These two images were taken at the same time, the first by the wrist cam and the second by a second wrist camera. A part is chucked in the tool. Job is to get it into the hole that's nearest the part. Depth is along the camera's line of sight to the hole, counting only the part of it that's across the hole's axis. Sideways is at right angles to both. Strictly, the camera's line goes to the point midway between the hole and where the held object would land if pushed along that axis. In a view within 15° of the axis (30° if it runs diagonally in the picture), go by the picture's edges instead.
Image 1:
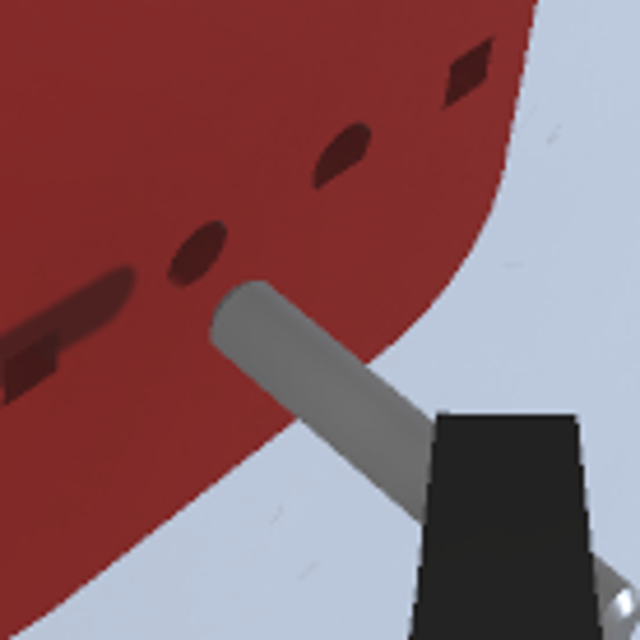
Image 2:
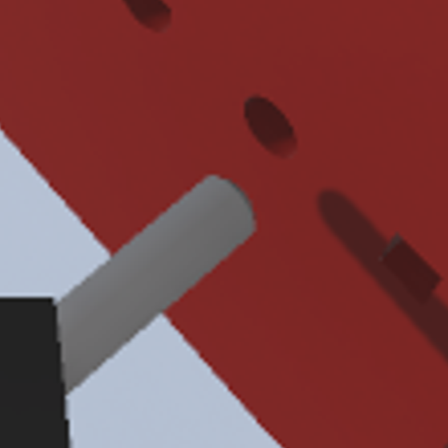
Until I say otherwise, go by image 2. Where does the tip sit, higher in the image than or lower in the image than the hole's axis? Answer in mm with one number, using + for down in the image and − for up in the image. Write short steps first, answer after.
Tip at (235,199), hole at (270,127)
Gap along the axis ≈ 5.1 mm
Pushed straight in, it lands at (286,158)
Its miss has a component of 34.1 px down in the image
Scale that way ≈ 15.48 px/mm
Offset = 34.1 / 15.48 = 2.2 mm
Answer: +2.2
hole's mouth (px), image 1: (197,254)
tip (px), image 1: (231,307)
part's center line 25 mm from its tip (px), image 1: (552,578)
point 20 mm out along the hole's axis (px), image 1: (434,461)
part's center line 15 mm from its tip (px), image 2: (73,338)
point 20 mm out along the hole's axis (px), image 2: (58,297)
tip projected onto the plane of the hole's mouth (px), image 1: (174,256)

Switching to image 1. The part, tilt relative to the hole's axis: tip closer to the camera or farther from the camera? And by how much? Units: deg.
farther, 2°
